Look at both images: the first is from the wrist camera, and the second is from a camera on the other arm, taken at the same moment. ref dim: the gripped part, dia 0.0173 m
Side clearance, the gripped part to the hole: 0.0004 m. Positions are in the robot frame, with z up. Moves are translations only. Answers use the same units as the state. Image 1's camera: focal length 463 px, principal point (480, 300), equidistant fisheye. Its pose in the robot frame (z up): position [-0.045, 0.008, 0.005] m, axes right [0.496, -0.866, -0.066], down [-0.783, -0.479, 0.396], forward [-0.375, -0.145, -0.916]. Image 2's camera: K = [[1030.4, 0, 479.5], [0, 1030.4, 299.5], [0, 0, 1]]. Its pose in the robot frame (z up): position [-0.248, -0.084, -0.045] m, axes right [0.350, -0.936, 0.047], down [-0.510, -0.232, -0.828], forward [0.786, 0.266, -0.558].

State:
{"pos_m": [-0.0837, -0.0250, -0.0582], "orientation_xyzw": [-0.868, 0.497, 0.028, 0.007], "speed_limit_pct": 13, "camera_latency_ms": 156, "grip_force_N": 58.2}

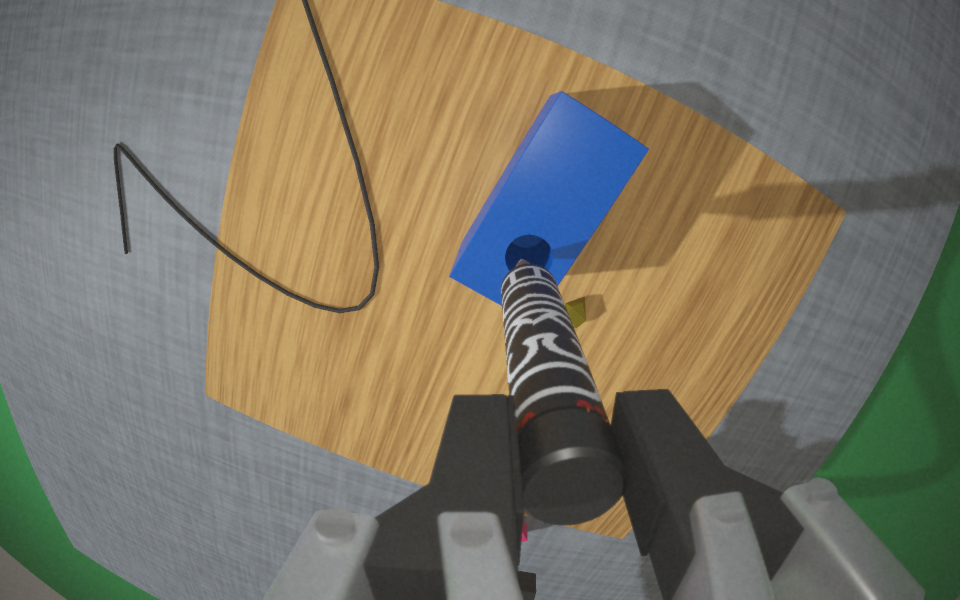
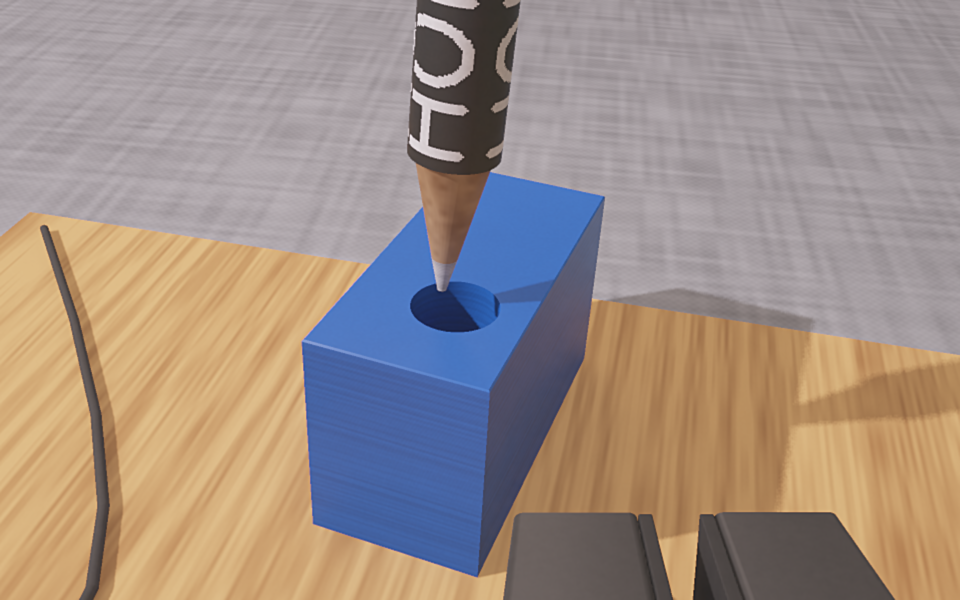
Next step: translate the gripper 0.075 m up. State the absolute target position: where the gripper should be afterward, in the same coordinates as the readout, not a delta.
[-0.0837, -0.0250, 0.0168]
